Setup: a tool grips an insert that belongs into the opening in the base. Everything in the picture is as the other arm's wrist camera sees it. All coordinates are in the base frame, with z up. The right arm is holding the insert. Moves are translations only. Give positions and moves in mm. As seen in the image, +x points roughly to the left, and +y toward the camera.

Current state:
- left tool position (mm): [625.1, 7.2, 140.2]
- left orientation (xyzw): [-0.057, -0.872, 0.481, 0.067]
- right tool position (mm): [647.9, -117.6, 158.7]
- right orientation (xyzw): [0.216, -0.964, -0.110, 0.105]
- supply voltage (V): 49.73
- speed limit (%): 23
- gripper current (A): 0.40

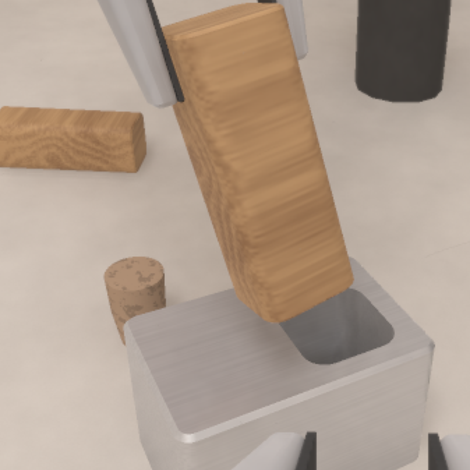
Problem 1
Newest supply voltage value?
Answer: 49.73 V
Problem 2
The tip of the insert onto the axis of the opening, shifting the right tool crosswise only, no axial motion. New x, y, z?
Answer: [631.6, -133.2, 158.7]
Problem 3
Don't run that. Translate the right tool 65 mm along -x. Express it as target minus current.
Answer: [-65.0, 0.0, 0.0]
